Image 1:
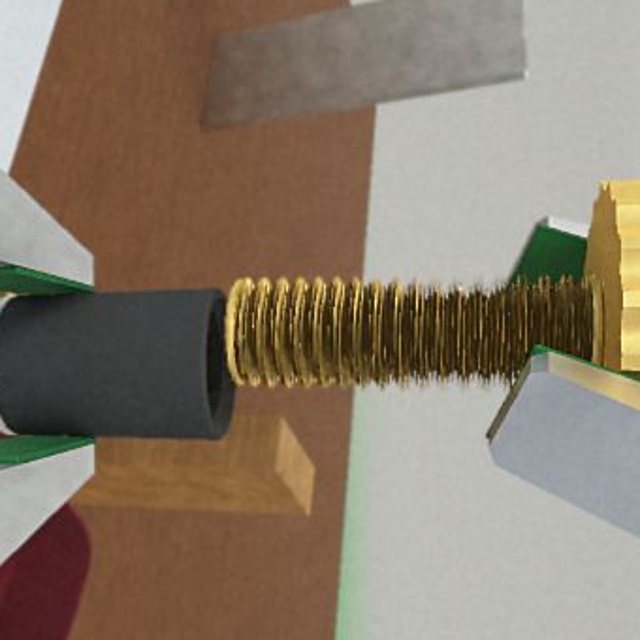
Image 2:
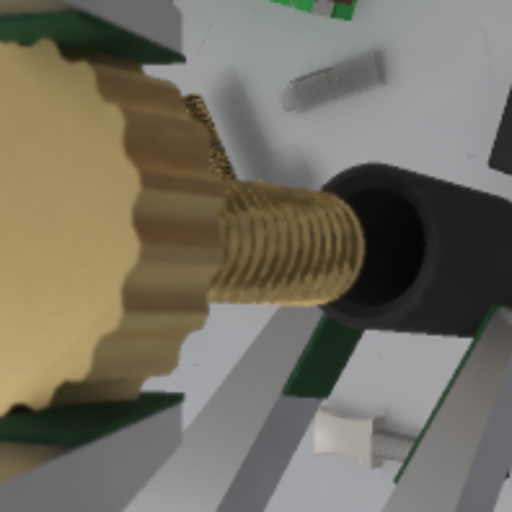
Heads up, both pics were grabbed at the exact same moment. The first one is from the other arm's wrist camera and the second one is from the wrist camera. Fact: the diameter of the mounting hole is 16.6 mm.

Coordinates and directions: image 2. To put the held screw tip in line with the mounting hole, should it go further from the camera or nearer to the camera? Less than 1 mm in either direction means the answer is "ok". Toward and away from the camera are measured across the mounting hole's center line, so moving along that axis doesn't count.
Nearer
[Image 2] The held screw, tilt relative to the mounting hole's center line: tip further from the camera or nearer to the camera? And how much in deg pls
1° further
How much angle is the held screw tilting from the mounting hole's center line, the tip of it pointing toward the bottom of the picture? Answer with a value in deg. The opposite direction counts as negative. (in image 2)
-3
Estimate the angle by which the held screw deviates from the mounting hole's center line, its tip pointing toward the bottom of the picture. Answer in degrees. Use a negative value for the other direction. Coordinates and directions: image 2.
-3
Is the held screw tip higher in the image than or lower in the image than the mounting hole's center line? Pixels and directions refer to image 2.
Lower
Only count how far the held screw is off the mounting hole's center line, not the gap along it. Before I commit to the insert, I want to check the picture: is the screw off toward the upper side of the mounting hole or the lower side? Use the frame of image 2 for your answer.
It's off toward the lower side in the picture.
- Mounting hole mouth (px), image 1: [221, 364]
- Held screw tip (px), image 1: [237, 332]
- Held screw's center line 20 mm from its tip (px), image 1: [380, 333]
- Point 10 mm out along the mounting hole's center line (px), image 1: [288, 363]
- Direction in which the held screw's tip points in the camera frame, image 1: [-0.92, -0.02, 0.40]
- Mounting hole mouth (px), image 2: [365, 245]
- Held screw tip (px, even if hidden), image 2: [318, 248]
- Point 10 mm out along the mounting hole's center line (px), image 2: [325, 237]
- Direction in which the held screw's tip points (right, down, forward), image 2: [0.65, 0.08, 0.76]
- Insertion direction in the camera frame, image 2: [0.65, 0.13, 0.75]
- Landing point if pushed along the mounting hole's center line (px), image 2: [330, 250]
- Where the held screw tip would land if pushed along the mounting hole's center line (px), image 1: [216, 332]
